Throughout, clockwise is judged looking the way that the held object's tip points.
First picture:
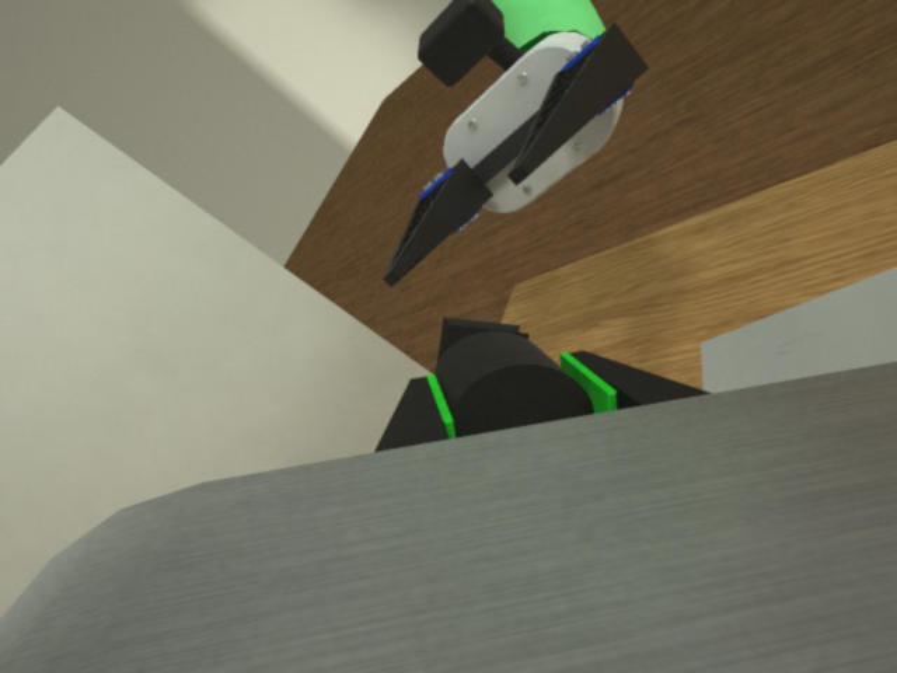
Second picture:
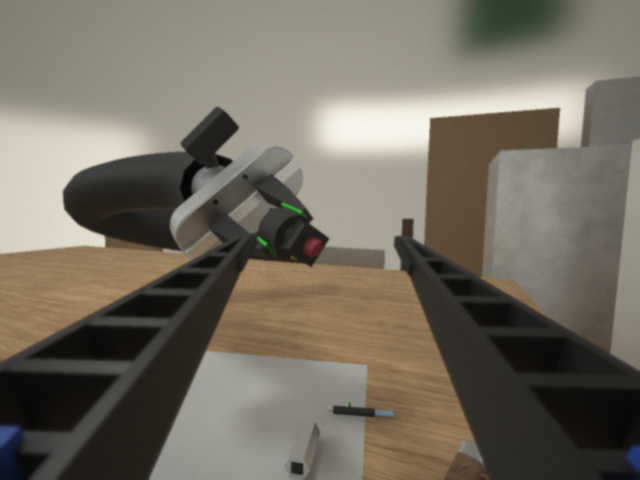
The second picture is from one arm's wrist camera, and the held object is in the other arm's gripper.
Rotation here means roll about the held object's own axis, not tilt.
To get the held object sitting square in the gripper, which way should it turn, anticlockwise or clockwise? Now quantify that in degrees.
anticlockwise, 16°

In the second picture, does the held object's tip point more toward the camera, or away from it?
toward
